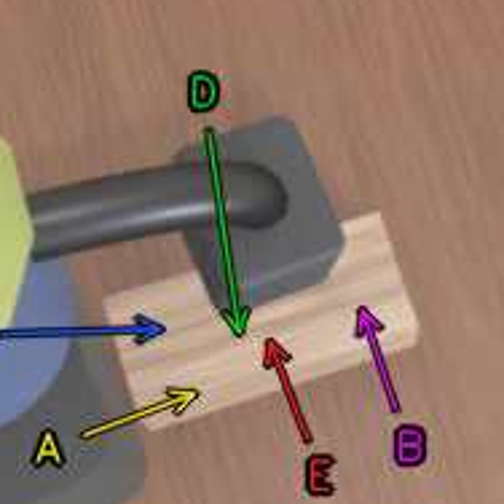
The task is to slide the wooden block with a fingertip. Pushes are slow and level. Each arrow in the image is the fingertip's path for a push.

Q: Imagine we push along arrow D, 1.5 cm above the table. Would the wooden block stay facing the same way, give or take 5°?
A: No

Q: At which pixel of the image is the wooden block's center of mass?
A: [263, 323]
